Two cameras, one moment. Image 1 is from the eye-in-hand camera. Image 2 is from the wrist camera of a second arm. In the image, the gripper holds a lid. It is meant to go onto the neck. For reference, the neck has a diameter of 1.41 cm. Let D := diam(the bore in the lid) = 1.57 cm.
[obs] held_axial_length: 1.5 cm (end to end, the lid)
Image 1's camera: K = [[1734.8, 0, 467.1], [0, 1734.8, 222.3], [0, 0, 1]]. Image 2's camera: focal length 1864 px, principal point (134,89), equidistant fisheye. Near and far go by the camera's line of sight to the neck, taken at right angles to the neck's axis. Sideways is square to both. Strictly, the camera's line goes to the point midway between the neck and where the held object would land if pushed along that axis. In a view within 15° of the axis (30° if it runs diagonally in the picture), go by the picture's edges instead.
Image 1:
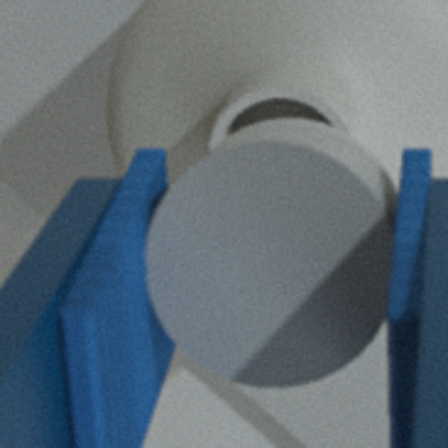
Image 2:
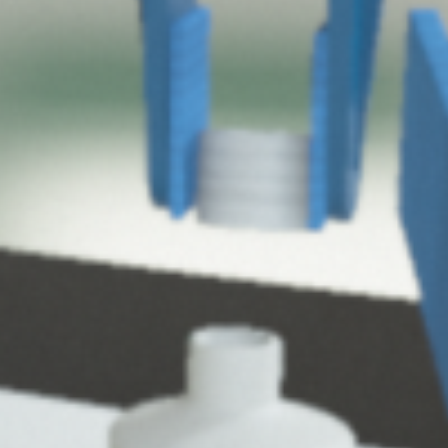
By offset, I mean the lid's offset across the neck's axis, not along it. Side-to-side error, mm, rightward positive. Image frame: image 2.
2.3 mm

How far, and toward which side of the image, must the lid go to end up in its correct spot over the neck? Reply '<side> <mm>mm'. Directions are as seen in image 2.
left 2.3mm

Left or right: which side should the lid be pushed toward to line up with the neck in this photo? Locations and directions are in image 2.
left

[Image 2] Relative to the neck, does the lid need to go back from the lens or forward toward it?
Back from the lens, 2.1 mm.

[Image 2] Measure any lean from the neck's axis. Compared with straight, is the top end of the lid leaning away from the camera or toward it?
Away

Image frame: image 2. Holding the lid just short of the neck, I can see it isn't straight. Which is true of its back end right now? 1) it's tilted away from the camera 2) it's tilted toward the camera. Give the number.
1

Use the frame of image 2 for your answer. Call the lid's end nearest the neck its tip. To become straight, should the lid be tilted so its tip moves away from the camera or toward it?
It should be tilted so its tip moves away from the camera.
